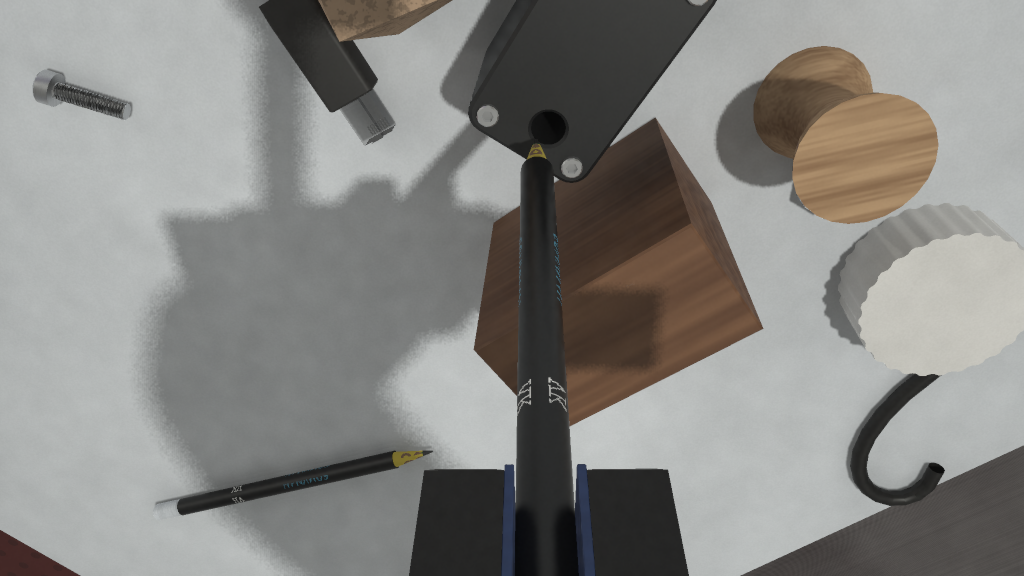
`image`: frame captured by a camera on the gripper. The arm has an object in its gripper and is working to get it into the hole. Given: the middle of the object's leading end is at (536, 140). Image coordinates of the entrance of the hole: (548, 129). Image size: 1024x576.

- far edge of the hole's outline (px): (547, 145)
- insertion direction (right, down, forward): [0.05, -0.53, 0.85]
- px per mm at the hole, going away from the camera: 3.6
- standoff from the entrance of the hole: 1 mm
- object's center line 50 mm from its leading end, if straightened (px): (530, 226)
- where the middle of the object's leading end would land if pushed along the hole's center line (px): (536, 138)
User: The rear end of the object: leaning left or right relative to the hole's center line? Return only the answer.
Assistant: right
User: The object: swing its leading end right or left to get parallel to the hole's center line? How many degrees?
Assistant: right, 2°
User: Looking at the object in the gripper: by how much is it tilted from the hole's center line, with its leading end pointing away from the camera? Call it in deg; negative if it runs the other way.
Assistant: -4
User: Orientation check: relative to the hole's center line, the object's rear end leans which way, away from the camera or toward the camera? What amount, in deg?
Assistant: away, 4°
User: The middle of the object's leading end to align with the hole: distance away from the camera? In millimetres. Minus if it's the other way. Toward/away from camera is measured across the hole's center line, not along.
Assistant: -3
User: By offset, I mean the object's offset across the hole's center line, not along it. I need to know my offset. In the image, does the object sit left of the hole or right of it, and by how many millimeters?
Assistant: Left of it, 3 mm
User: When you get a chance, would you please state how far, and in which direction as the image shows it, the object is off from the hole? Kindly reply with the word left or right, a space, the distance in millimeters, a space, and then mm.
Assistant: left 3 mm
